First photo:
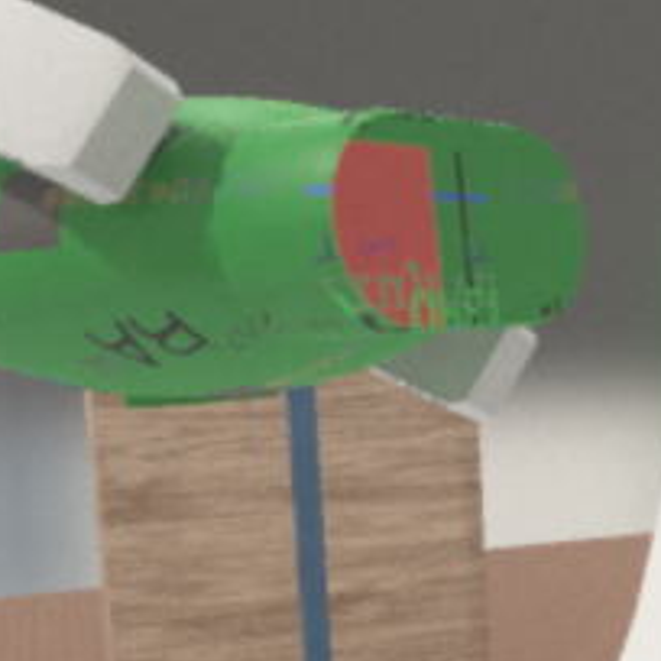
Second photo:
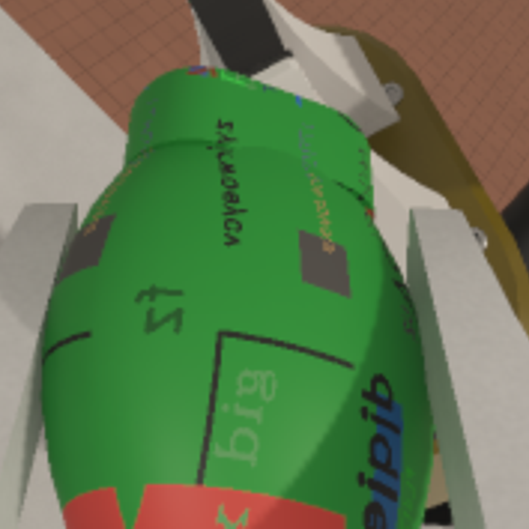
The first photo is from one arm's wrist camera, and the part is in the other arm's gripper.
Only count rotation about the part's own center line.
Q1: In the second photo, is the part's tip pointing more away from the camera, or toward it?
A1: away
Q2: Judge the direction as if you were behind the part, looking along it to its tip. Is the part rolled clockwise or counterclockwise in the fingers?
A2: clockwise
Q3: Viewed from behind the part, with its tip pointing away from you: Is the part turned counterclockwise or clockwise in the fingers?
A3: clockwise
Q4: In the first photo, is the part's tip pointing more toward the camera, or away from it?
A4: toward
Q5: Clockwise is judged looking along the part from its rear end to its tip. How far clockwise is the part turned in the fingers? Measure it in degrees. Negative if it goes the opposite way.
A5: 26.8
